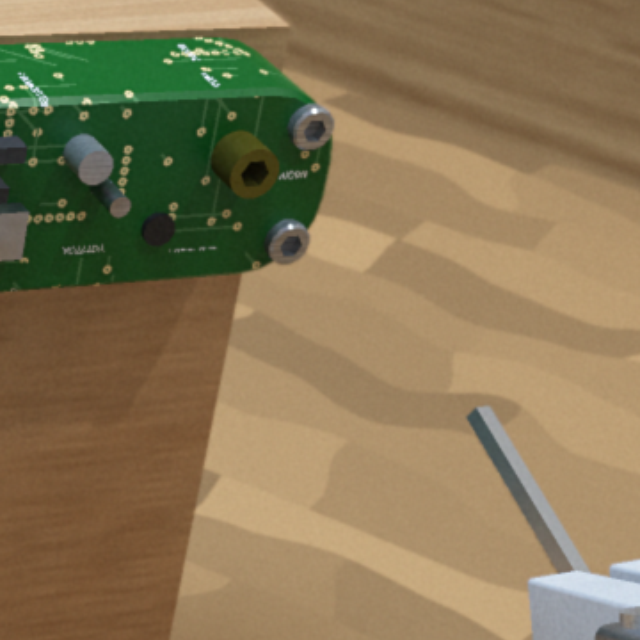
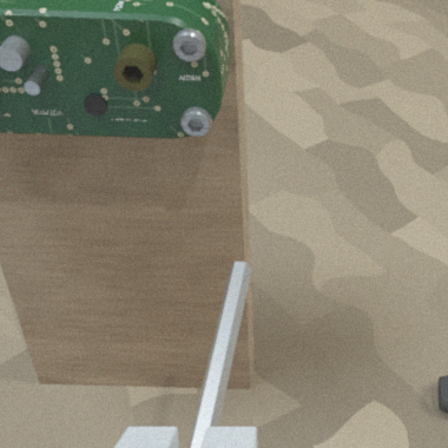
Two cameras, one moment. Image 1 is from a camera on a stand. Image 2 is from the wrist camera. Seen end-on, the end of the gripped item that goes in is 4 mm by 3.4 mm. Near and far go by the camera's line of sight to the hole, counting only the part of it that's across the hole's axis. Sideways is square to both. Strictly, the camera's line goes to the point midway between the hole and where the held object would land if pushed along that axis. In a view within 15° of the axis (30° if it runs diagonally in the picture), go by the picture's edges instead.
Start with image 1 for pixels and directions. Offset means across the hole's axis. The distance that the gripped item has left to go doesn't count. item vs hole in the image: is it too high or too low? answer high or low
low
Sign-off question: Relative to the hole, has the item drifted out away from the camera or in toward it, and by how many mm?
Out away from the camera, 32 mm
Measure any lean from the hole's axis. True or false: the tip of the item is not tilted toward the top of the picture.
False
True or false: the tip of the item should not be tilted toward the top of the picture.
True
